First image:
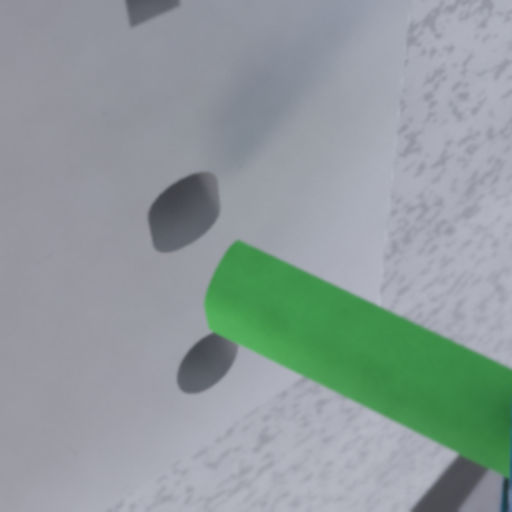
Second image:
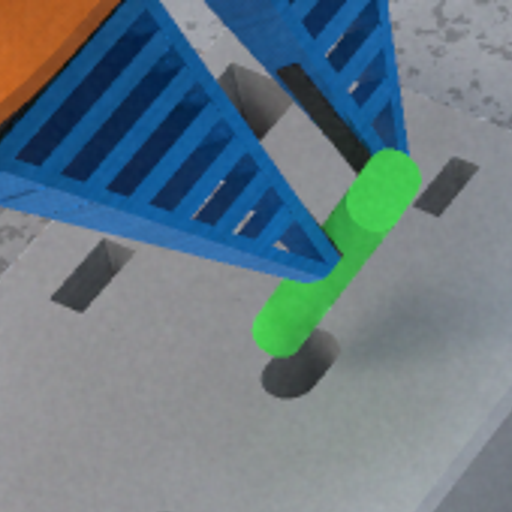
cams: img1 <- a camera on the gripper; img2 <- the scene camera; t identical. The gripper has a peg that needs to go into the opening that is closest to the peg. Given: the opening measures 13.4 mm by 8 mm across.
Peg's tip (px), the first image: [224, 285]
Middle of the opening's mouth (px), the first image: [185, 213]
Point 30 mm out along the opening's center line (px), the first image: [339, 467]
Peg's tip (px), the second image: [287, 318]
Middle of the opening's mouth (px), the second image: [300, 363]
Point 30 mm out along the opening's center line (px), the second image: [265, 214]
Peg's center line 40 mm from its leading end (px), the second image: [375, 201]
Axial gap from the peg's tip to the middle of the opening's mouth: 9.3 mm
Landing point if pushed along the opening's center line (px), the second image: [298, 362]
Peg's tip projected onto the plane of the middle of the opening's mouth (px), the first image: [182, 215]
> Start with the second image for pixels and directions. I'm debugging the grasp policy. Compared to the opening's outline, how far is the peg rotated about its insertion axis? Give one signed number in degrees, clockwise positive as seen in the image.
-4°
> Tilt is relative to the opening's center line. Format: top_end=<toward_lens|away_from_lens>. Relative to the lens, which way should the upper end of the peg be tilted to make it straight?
top_end=away_from_lens
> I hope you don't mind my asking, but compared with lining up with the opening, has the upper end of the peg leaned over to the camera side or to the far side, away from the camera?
Camera side
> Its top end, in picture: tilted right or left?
right
